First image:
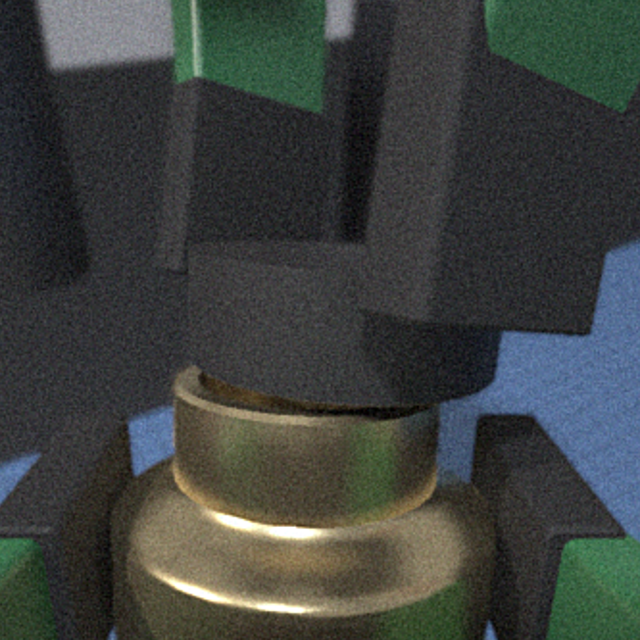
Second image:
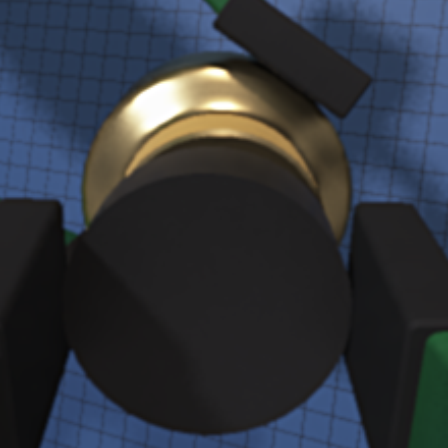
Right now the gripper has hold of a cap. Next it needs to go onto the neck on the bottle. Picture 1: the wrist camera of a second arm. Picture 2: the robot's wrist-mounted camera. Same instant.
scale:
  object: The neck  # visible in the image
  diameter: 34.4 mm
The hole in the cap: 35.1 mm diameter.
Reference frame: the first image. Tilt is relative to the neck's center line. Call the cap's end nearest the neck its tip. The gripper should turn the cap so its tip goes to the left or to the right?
So the tip goes to the right.

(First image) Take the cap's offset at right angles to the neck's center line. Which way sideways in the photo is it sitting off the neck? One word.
right

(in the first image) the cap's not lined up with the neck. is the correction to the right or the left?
to the left

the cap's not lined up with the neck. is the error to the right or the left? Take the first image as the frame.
to the right

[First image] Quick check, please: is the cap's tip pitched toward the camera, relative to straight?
No

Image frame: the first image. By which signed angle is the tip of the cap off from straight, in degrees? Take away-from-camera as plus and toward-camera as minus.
+2°

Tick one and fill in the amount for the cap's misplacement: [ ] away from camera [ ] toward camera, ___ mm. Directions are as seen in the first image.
Away from camera, 1.7 mm

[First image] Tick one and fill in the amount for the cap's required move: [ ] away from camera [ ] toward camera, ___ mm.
Toward camera, 1.7 mm

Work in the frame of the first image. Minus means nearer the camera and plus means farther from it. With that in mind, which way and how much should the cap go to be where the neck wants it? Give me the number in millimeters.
-1.7 mm
